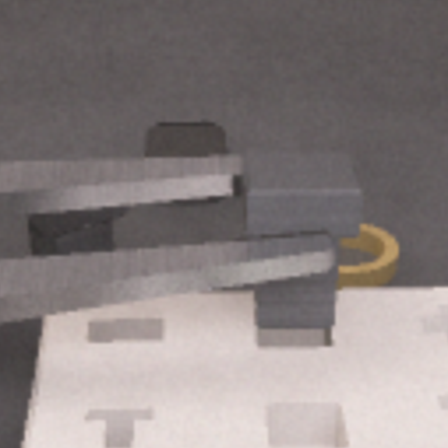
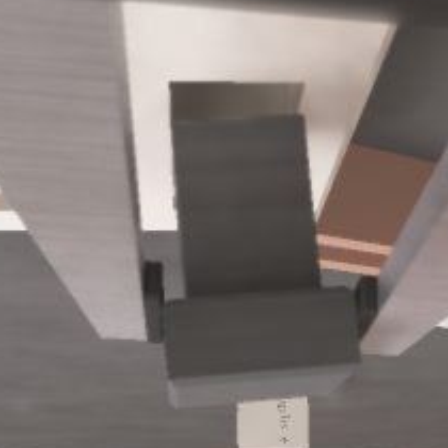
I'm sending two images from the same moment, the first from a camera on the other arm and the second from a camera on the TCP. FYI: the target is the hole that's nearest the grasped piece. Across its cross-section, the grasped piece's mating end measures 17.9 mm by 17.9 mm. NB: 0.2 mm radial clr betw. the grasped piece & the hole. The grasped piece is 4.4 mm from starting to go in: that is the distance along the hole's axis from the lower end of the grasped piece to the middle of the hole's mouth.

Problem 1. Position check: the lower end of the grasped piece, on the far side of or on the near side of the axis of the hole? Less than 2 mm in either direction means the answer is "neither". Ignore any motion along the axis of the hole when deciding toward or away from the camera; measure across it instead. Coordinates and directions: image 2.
neither

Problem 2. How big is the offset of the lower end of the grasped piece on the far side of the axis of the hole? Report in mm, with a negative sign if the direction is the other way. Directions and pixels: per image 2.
-0.1

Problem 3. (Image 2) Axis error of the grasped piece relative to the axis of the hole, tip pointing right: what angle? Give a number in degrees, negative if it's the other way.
-4

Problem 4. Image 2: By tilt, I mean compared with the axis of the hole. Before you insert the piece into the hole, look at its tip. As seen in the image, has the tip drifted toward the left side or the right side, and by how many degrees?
The left side, 4 degrees

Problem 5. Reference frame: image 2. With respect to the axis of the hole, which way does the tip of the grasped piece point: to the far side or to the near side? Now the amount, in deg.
Near side, 1°

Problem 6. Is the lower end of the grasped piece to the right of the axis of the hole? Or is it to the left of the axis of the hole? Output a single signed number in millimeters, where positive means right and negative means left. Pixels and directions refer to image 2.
-0.1
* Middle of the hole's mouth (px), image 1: (292, 327)
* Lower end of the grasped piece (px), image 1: (292, 311)
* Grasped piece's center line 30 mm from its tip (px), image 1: (299, 194)
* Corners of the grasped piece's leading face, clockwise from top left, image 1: (255, 296), (324, 296), (331, 328), (259, 328)
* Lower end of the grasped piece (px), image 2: (234, 140)
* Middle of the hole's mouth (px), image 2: (234, 110)
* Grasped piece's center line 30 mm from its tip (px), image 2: (254, 350)
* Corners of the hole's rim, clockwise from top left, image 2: (168, 80), (305, 82), (291, 135), (170, 134)
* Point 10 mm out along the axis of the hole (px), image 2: (235, 179)
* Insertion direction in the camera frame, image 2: [-0.02, -1.00, 0.07]
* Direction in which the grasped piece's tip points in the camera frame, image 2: [-0.10, -0.99, 0.04]
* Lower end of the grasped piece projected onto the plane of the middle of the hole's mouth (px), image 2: (233, 109)
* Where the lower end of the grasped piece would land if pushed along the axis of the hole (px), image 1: (292, 327)
